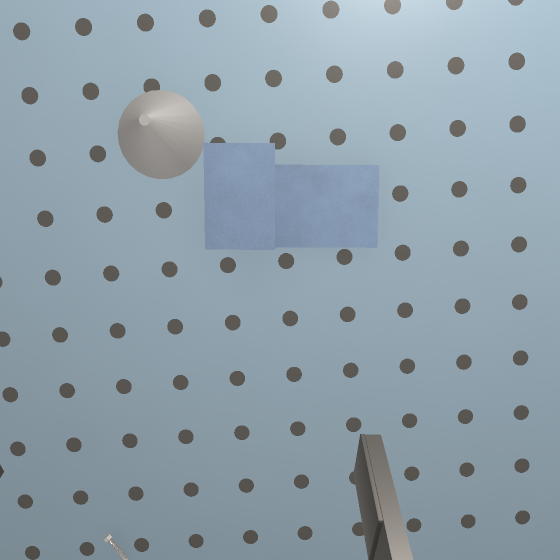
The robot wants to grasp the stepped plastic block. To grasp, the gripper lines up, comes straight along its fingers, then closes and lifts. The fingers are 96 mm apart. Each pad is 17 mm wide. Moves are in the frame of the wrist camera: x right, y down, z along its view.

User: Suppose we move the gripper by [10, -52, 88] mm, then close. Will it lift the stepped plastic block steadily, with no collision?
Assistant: No.
